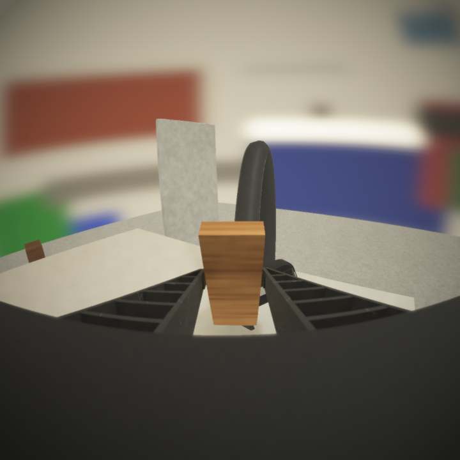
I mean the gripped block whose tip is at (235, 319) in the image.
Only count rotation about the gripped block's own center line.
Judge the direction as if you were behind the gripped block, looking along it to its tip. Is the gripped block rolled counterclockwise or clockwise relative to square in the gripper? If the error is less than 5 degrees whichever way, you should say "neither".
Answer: neither
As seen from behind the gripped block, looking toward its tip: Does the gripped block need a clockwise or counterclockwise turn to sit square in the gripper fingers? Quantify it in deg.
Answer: 2 degrees counterclockwise
